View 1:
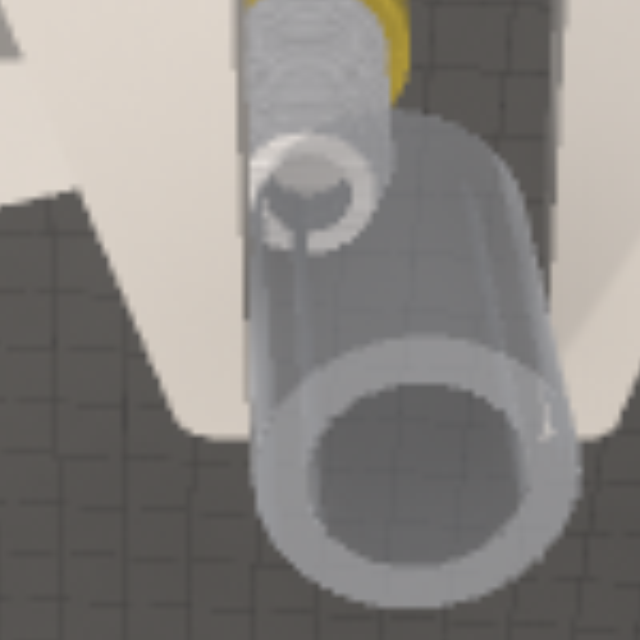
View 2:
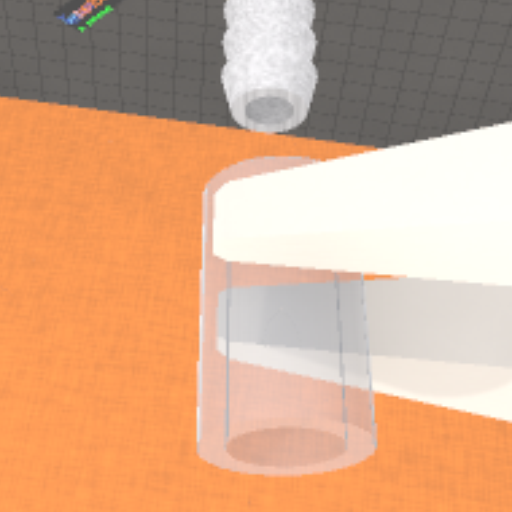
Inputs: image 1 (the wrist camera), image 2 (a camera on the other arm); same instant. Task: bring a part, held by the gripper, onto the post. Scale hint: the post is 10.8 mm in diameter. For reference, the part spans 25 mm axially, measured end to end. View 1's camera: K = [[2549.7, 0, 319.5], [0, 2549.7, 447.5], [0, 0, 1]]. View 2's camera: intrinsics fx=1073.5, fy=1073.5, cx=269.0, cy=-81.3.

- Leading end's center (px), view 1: (386, 235)
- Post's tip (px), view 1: (307, 194)
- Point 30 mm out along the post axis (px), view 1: (304, 472)
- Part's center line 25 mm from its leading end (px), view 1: (416, 471)
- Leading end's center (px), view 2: (280, 194)
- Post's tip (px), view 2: (269, 110)
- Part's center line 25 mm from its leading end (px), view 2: (286, 442)
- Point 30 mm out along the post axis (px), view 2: (269, 390)
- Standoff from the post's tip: 0.0074 m
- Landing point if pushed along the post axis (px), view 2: (279, 135)
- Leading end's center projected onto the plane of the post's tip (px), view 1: (384, 175)
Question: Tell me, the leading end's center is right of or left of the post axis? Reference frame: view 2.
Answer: Right
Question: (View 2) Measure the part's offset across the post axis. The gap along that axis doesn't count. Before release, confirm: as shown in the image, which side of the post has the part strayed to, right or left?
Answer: Right
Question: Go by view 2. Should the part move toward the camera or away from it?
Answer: toward
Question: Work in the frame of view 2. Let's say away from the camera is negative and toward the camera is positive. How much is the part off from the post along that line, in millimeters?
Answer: -4.7 mm
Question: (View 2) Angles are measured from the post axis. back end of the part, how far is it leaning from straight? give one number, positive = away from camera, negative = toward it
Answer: +2°
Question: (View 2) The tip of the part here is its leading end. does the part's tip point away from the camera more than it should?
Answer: no
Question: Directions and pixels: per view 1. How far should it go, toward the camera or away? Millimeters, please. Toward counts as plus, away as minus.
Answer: -1.2 mm
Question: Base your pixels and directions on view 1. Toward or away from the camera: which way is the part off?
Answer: Toward the camera
